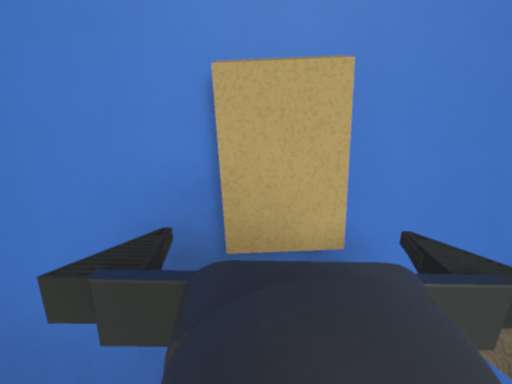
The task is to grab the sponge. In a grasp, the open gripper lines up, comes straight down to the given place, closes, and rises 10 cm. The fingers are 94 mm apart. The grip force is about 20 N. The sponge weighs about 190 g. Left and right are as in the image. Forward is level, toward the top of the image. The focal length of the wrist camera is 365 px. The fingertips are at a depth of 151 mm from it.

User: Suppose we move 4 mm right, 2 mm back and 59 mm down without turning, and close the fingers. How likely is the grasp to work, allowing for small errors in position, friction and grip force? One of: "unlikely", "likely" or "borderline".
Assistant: borderline

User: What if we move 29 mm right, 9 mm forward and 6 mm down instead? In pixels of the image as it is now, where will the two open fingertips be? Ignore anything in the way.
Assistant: (244, 207) and (468, 211)

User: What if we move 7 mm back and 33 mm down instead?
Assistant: (187, 215) and (373, 218)

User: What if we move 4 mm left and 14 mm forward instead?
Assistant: (158, 202) and (394, 206)

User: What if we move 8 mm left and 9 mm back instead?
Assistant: (154, 253) and (377, 256)

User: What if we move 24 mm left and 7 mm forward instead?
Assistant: (112, 218) and (345, 222)

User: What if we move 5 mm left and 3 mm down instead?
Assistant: (162, 230) and (386, 234)

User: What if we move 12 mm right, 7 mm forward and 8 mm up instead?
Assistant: (198, 228) and (440, 231)
